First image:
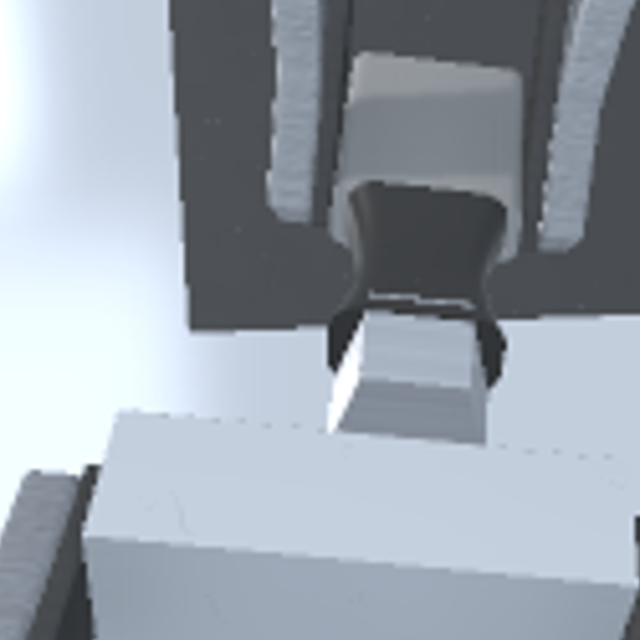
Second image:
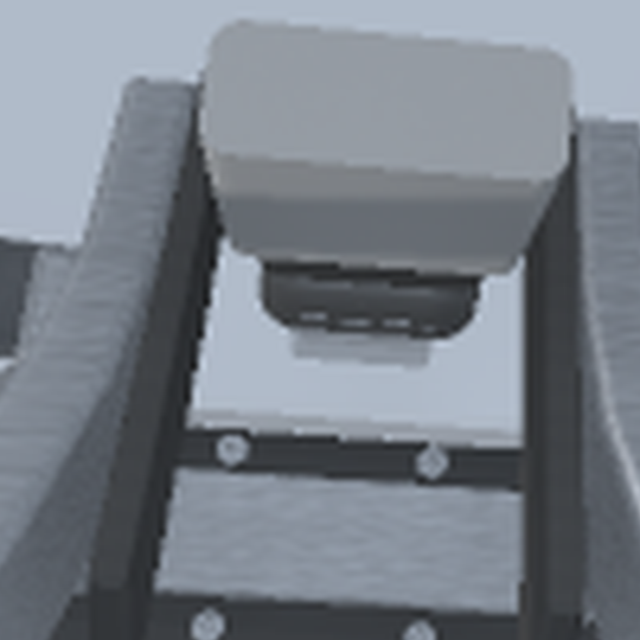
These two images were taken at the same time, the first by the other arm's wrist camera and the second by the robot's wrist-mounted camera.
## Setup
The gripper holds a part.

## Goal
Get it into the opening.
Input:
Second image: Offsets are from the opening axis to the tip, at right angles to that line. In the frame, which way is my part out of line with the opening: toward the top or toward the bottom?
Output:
bottom
